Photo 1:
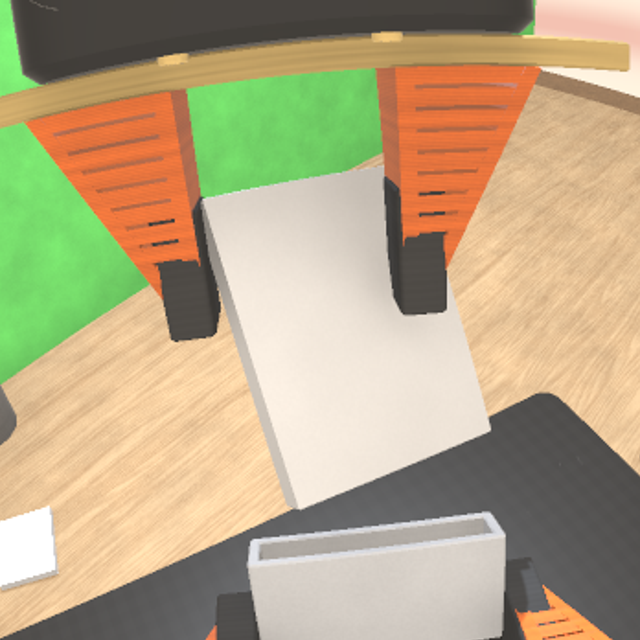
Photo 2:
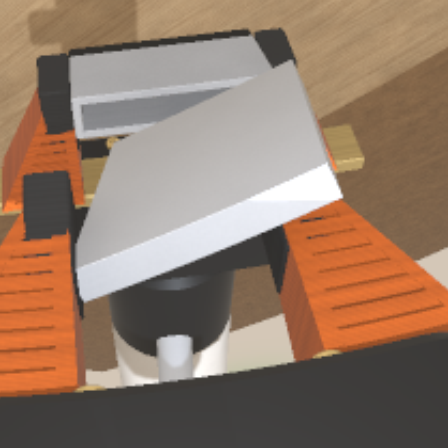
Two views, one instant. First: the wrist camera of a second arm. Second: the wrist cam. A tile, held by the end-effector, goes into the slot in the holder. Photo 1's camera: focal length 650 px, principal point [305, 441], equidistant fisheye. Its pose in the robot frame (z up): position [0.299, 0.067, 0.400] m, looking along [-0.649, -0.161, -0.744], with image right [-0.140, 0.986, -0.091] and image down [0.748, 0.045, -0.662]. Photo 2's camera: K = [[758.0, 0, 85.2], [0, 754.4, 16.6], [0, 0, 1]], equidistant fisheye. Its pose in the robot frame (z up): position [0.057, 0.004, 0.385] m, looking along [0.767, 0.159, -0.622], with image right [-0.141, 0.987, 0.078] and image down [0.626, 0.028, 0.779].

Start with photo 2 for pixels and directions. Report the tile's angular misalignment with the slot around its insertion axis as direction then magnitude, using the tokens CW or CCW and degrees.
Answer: CCW 23
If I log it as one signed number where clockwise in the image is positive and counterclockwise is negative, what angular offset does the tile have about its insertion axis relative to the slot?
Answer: -23°
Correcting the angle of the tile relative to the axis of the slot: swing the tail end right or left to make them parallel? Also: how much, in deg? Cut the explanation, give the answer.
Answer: Right, 8°
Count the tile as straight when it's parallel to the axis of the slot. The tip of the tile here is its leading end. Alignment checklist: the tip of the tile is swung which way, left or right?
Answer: right
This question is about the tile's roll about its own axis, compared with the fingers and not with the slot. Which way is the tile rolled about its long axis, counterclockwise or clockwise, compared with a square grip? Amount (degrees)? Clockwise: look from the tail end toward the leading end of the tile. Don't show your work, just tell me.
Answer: Counterclockwise, 22°
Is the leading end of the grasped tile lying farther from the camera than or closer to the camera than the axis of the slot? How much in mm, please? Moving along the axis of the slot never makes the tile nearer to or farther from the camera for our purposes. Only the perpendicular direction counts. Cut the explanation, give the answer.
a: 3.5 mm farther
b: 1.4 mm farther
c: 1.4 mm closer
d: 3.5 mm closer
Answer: d
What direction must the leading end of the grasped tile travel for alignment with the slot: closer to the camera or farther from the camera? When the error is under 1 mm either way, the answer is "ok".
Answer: Farther
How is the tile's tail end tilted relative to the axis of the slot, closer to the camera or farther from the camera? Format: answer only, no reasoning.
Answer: Closer
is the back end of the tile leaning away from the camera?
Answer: no
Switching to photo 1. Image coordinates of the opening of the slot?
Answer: [375, 538]
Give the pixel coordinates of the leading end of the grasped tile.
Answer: [395, 467]
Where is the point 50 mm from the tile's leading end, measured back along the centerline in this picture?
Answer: [327, 243]
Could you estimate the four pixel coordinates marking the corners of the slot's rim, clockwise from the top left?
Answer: [260, 542], [483, 516], [493, 531], [258, 559]
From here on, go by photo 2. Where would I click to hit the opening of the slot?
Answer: [176, 107]
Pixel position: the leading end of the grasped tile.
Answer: [207, 114]
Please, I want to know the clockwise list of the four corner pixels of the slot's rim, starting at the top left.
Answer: [80, 105], [268, 83], [268, 108], [84, 131]
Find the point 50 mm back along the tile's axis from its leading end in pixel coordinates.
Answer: [202, 203]
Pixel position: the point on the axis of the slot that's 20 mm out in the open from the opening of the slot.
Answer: [188, 146]
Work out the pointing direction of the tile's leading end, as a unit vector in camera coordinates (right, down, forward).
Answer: [0.17, -0.21, 0.96]
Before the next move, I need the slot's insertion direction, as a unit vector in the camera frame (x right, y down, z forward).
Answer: [-0.04, -0.37, 0.93]
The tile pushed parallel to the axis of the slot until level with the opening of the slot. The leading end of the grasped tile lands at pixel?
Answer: [197, 88]
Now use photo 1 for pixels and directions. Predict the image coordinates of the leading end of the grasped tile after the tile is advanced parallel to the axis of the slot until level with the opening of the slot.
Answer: [398, 525]
